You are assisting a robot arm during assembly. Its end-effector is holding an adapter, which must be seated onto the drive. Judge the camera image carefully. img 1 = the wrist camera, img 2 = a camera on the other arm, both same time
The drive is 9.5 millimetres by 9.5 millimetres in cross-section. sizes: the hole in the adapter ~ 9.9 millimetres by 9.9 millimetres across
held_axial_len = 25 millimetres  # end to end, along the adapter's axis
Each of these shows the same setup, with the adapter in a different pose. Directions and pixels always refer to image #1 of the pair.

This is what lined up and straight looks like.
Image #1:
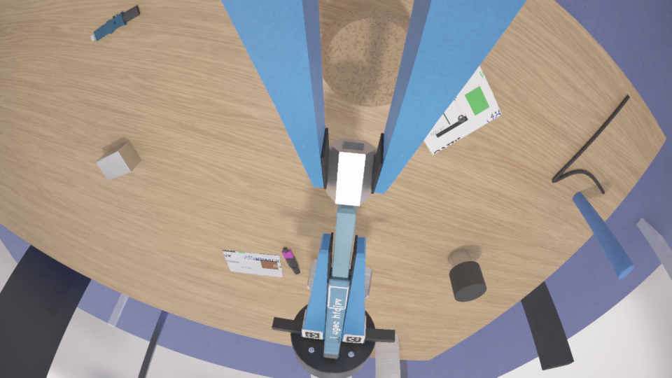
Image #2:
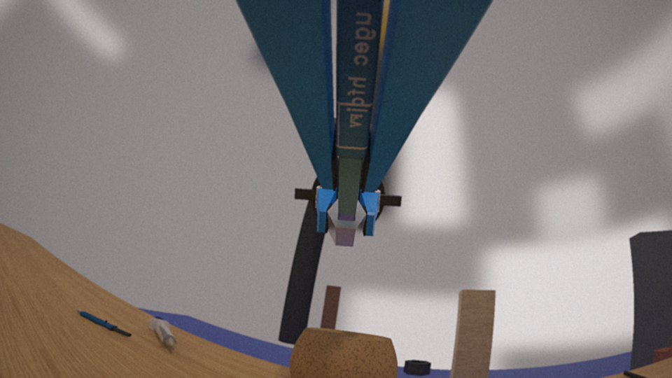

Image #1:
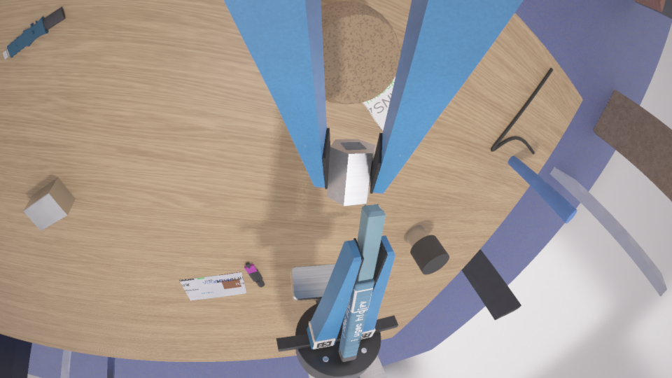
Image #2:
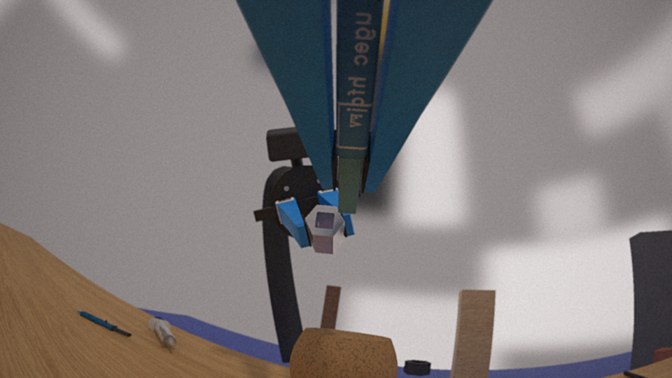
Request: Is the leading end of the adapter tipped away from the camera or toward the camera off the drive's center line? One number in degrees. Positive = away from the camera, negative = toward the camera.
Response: 0
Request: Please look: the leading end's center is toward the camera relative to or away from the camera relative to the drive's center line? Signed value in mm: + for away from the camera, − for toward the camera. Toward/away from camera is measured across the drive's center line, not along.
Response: 1.0
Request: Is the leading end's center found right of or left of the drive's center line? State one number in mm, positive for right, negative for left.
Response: -13.2
